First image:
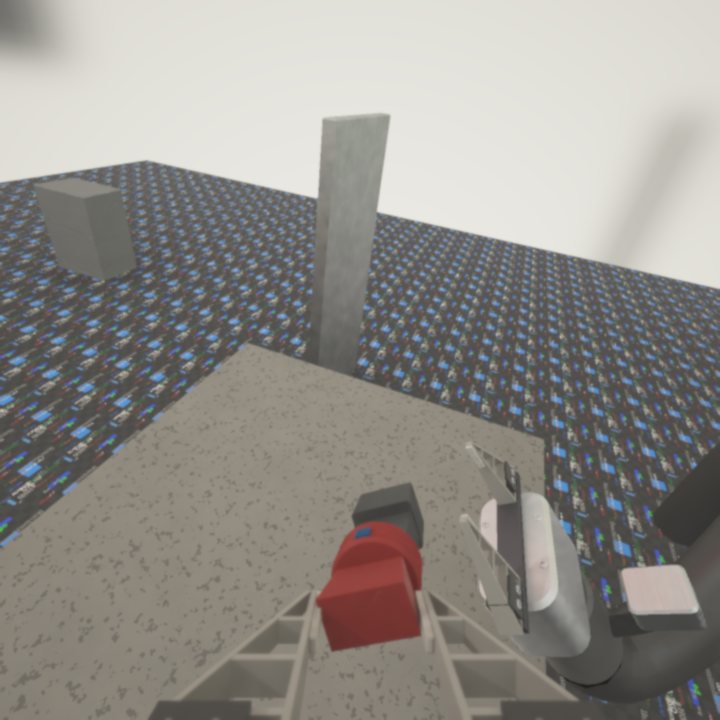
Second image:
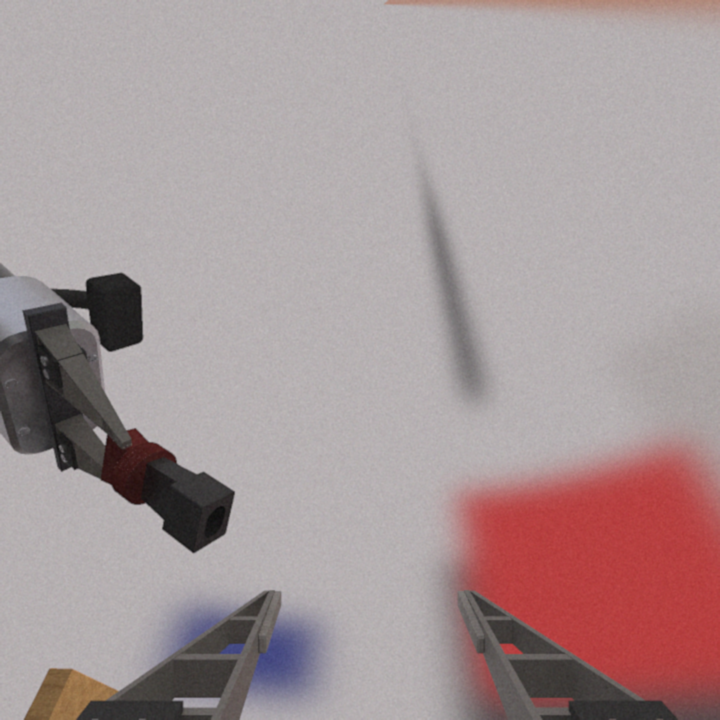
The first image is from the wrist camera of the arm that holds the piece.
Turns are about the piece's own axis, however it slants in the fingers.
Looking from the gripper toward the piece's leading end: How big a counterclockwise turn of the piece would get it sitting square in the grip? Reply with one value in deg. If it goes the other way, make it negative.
-18
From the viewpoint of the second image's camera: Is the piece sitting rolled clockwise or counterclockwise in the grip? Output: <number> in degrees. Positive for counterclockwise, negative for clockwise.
-18
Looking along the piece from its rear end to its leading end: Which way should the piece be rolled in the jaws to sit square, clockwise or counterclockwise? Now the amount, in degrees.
clockwise, 18°
